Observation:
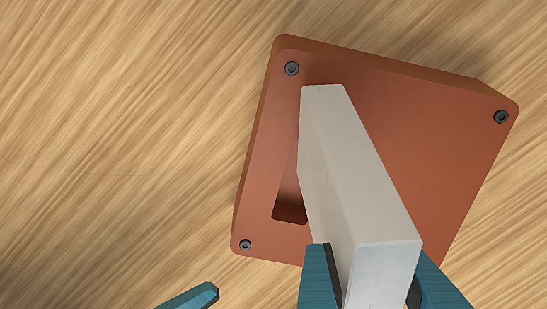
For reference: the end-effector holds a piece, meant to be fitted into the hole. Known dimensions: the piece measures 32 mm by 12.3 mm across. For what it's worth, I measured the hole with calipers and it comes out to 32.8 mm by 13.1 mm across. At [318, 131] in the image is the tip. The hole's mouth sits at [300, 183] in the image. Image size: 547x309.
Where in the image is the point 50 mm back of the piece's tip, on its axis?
[360, 253]
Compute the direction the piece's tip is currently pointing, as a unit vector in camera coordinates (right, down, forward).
[-0.08, -0.60, 0.80]
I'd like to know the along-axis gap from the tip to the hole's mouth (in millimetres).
5.9 mm
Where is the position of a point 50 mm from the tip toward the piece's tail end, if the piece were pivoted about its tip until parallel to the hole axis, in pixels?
[346, 222]
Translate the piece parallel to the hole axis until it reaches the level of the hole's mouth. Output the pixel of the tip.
[316, 124]
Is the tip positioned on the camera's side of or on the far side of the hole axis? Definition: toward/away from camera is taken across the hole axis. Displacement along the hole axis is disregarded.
camera's side
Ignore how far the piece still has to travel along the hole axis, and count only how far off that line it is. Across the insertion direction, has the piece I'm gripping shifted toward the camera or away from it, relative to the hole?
It has shifted toward the camera.
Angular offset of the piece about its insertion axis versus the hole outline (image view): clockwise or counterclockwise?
counterclockwise
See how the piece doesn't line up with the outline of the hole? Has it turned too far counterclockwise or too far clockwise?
counterclockwise
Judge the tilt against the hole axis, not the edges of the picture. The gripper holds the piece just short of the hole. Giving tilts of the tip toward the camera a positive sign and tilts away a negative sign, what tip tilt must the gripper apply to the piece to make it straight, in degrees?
-11°
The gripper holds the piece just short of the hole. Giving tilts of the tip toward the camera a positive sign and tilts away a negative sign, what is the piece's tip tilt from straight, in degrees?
+11°
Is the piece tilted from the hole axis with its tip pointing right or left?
left
